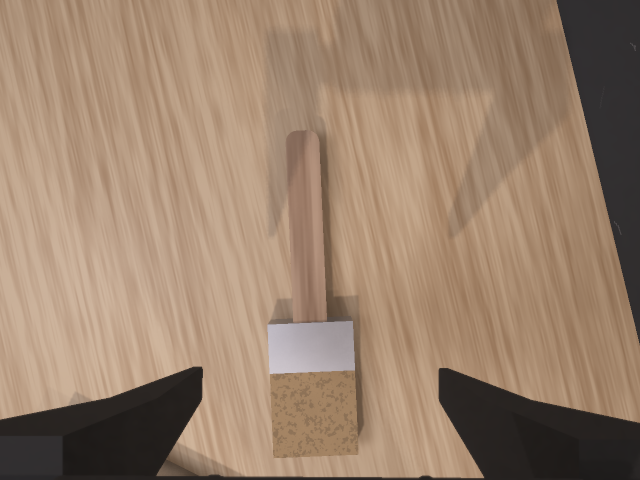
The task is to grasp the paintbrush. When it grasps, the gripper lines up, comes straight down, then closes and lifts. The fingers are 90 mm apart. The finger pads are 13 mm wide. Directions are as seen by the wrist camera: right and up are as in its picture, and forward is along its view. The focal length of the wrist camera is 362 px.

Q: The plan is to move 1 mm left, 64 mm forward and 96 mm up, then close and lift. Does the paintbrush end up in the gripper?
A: Yes

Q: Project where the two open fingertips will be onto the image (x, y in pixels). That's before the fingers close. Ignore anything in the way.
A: (238, 165) and (399, 165)

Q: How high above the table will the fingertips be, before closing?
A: 3 mm
